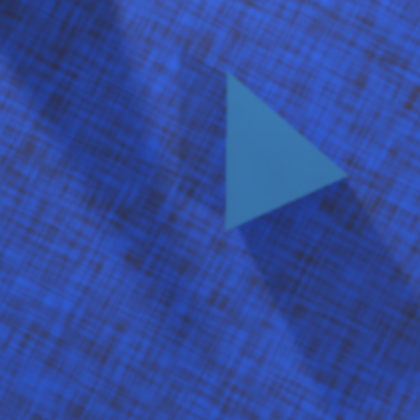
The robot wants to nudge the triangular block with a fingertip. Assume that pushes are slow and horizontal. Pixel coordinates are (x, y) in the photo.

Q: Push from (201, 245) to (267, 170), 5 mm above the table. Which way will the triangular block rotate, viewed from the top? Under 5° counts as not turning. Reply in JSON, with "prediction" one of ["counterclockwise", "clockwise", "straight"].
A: {"prediction": "counterclockwise"}
